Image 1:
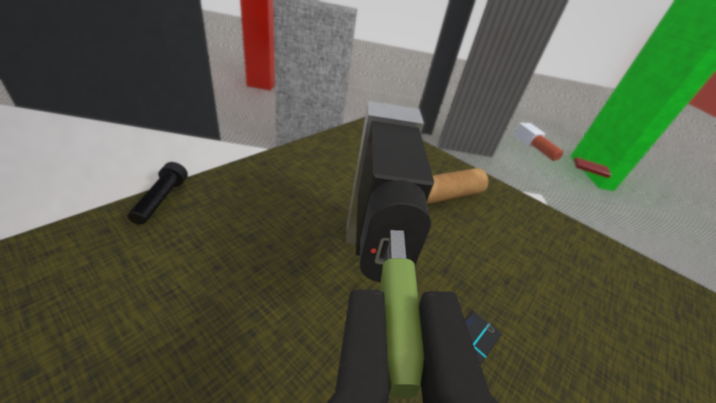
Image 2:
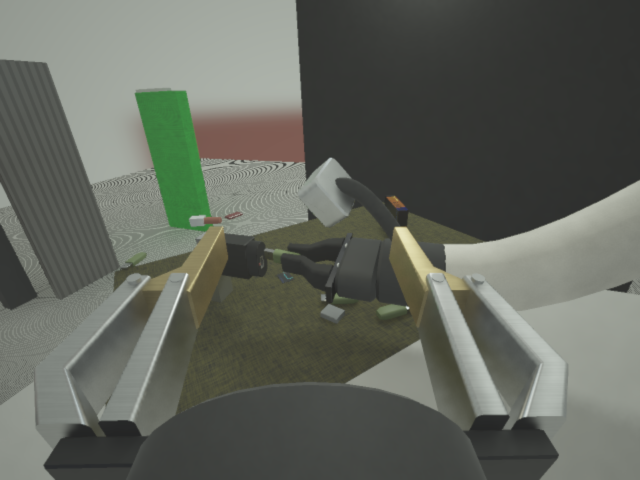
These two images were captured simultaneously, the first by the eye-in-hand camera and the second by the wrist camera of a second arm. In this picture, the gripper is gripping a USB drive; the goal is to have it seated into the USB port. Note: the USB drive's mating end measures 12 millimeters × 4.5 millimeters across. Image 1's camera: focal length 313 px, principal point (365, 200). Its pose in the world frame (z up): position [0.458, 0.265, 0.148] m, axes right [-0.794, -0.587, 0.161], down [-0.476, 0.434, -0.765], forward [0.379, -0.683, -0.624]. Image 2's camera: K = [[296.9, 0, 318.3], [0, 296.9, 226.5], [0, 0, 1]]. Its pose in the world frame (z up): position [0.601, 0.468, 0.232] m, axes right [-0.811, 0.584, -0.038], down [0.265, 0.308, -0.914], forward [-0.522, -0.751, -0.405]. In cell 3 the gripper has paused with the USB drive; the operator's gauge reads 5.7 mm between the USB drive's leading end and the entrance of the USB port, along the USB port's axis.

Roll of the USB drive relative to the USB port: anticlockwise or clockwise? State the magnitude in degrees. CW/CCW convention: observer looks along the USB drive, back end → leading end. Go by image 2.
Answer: anticlockwise, 8 degrees
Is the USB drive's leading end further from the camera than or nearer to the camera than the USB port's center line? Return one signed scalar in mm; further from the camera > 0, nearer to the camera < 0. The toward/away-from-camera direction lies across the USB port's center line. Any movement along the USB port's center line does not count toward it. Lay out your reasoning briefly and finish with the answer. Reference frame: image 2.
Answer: Image 2: leading end at (265, 253), USB port at (261, 262)
Image 1: leading end at (395, 241), USB port at (386, 251)
Let g be the gap along the axis, d the offset away from image 2's camera, and s the offset downward in image 2
s ≈ -10.1 mm
In image 2 it looks 2.1 mm out along the axis: 0.89 g + 0.46 d + 0.01 s = 2.1
In image 1 it looks 3.1 mm across the axis (right is positive): 0.68 d - 0.73 s = 3.1
Solving: g = 5.7 mm, d = -6.3 mm
Final answer: -6.3
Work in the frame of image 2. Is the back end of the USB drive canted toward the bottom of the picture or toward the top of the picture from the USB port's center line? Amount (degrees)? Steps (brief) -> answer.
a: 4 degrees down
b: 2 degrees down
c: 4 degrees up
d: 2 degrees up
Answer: Leading end at (265, 253)
10 mm back along its center line: (273, 255)
If it were straight, that would be at (273, 254)
The difference has a component of 0.6 px toward the bottom of the picture
At about 0.9 px/mm, that's 0.6 / 0.9 = 0.7 mm
Its back end leans asin(0.7 / 10) = 4° that way, so its leading end points toward the top of the picture
Final answer: a
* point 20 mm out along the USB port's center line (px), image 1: (389, 298)
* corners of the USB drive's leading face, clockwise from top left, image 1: (390, 229), (403, 230), (400, 252), (387, 252)
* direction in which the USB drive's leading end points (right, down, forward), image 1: [0.02, -0.69, 0.72]
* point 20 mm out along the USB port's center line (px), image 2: (277, 264)
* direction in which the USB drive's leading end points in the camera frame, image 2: [-0.95, -0.17, 0.27]
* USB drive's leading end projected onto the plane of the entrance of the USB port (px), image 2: (260, 252)
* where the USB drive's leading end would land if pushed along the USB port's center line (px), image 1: (394, 229)
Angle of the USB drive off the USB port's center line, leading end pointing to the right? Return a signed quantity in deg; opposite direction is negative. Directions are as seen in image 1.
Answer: 1
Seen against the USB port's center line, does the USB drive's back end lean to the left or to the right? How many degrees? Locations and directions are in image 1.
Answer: left, 1 degree
